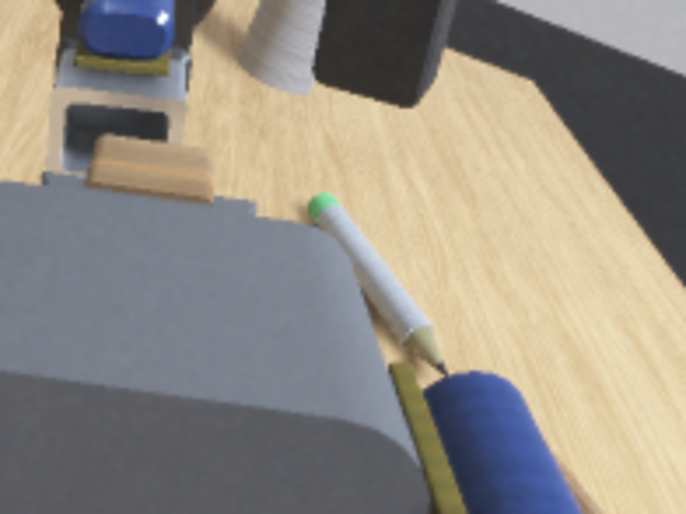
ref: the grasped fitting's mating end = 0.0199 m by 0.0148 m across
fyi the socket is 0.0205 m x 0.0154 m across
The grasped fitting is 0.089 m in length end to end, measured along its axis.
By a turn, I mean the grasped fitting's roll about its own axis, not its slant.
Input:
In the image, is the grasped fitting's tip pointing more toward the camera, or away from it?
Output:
Away
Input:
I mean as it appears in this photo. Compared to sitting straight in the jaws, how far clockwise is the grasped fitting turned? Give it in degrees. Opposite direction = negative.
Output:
7
